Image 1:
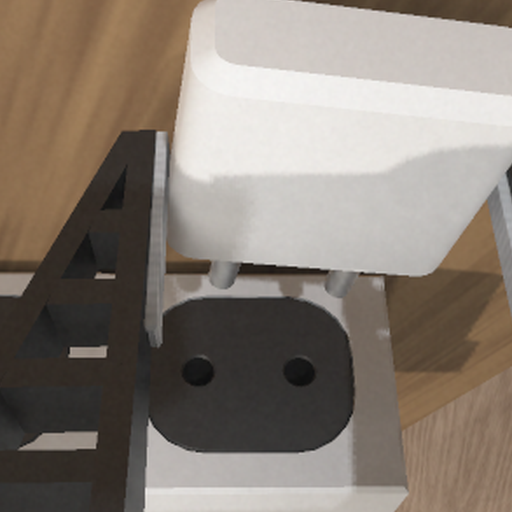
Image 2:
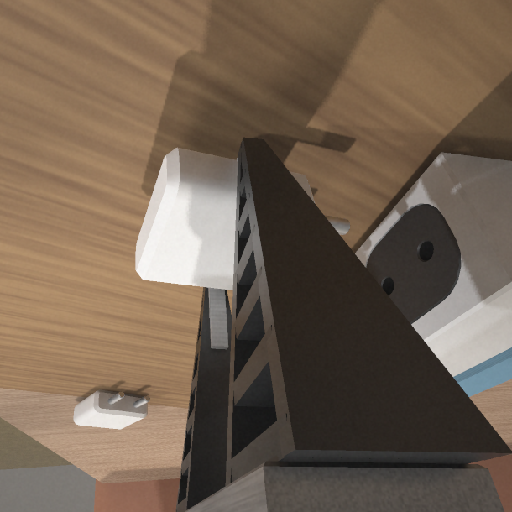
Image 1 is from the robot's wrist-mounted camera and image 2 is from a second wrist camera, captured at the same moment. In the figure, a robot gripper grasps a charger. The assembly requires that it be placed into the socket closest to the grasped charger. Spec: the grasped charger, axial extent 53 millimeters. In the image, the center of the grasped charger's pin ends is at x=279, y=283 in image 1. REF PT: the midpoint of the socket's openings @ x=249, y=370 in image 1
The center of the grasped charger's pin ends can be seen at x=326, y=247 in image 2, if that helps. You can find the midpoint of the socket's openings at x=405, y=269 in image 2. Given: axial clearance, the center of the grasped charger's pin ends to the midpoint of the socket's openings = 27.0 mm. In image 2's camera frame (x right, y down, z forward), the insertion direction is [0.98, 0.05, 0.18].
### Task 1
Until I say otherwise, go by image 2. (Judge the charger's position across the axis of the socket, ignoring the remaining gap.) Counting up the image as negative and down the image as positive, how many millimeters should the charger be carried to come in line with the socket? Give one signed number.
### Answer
+5 mm
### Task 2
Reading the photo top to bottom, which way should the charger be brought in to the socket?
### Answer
Toward the bottom
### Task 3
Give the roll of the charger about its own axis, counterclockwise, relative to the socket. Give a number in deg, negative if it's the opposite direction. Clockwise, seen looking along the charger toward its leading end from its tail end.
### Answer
-1
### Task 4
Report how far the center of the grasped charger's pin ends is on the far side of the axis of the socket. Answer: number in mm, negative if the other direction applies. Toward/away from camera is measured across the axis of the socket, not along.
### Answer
0
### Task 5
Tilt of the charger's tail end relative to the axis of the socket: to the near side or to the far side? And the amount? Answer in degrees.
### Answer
Near side, 5°
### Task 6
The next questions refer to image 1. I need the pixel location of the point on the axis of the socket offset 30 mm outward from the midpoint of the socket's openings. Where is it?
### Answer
x=259, y=294
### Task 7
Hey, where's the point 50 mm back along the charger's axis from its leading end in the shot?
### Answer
x=369, y=66
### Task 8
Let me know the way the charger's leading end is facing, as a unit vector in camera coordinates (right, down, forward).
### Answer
[-0.16, 0.50, 0.85]
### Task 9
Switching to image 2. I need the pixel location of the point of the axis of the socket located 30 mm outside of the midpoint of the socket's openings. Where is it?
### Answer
x=315, y=263
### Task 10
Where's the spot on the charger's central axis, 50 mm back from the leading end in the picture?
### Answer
x=161, y=221
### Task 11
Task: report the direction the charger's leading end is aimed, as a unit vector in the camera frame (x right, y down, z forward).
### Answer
[0.95, 0.12, 0.28]
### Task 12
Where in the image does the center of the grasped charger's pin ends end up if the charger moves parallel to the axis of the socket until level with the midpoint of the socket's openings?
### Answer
x=407, y=253
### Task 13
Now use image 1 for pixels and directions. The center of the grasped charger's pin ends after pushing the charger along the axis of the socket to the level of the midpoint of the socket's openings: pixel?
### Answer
x=267, y=353
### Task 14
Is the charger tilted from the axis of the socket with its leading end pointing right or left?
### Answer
Left
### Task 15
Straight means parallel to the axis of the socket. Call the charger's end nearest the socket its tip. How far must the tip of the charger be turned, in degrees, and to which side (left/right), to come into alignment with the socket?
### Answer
7 degrees, right
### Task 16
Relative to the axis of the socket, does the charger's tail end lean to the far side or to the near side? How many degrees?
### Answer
Far side, 1°
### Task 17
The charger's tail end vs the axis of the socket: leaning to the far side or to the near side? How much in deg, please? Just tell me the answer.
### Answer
Far side, 1°
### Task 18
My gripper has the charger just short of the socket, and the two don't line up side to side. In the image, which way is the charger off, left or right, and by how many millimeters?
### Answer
Right, 3 mm
